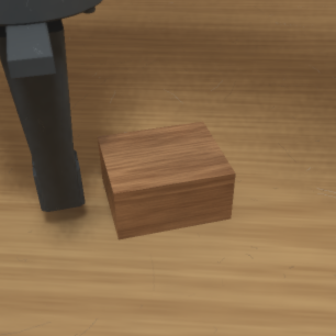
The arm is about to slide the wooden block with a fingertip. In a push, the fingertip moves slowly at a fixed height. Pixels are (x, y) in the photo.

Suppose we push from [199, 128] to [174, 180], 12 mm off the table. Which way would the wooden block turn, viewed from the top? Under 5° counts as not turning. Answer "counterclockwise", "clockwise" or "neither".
clockwise
